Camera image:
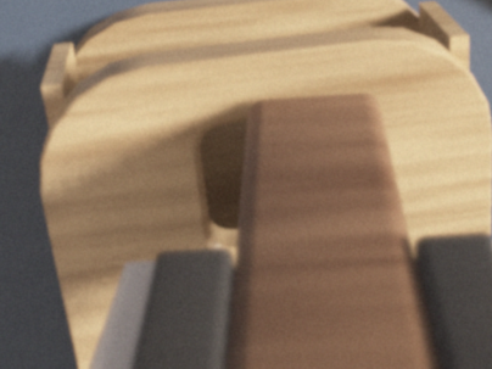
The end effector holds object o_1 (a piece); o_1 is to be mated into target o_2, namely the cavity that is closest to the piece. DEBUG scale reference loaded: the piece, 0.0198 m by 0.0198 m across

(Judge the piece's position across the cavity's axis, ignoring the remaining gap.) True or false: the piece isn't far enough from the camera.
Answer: True
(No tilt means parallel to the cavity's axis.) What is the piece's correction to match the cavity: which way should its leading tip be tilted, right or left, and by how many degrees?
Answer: Left, 8 degrees
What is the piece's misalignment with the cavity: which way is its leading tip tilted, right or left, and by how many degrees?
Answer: Right, 8 degrees
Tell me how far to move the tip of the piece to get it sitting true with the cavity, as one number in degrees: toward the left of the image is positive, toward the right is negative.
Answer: 8°
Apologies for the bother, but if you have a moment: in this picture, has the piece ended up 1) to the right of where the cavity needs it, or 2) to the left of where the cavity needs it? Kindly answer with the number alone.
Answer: 1
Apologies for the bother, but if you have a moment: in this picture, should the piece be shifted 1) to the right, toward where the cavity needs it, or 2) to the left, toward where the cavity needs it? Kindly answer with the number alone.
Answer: 2
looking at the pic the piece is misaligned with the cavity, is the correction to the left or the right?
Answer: to the left
